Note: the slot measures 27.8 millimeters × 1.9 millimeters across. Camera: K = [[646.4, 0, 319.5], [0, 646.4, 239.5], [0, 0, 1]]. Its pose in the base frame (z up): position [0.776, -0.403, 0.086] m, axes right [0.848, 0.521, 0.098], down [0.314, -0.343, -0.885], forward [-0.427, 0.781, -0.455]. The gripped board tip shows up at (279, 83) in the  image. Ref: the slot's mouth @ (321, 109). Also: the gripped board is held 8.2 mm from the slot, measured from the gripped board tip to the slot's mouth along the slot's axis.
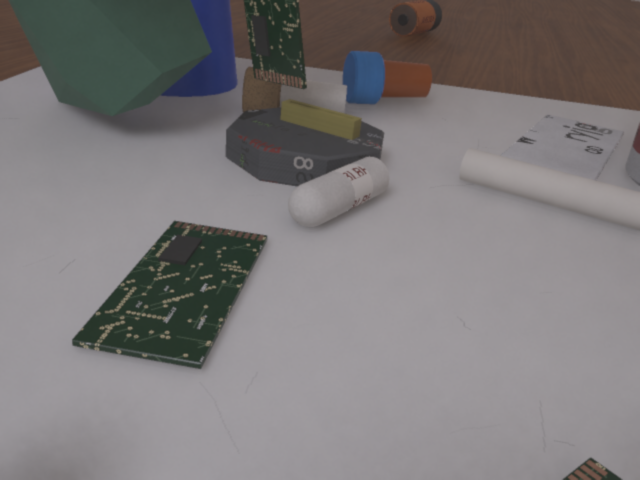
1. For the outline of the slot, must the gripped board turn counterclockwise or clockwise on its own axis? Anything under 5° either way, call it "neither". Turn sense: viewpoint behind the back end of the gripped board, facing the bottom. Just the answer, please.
counterclockwise

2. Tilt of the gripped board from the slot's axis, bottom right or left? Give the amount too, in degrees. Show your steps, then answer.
Bottom at (279, 83)
20 mm back along its center line: (273, 27)
If it were straight, that would be at (283, 27)
The difference has a component of 10.4 px left
At about 2.85 px/mm, that's 10.4 / 2.85 = 3.6 mm
Its back end leans asin(3.6 / 20) = 10° that way, so its bottom points right
So: 10° right

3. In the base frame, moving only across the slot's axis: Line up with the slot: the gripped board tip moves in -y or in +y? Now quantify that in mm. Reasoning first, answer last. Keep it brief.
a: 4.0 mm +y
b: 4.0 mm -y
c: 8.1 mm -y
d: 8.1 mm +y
Move right ≈ 16.0 mm, along [0.85, 0.53, 0.00]
Move away from the camera ≈ -0.4 mm, along [-0.53, 0.85, 0.00]
y: 16.0 × 0.53 + -0.4 × 0.85 = 8.1 mm
So: d

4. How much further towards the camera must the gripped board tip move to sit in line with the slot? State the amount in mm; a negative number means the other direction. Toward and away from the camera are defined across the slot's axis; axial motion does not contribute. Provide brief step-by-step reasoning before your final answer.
Bottom at (279, 83), slot at (321, 109)
Gap along the axis ≈ 8.2 mm
Pushed straight in, it lands at (278, 105)
Its miss has a component of 0.3 px away from the camera
Scale that way ≈ 0.74 px/mm
Offset = 0.3 / 0.74 = 0.4 mm
So: 0.4

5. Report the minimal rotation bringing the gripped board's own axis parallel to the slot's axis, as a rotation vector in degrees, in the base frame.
[-8, 8, 0]

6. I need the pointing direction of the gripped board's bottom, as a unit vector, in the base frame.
[0.13, 0.14, -0.98]

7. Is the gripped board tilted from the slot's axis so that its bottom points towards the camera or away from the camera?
away

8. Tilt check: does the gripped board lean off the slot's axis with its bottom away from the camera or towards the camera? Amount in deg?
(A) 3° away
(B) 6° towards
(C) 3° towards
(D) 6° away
A
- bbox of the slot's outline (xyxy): [288, 101, 354, 119]
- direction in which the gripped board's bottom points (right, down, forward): [0.09, 0.86, 0.50]
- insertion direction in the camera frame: [-0.10, 0.89, 0.45]
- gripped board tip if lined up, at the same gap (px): (323, 87)
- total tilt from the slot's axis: 11°
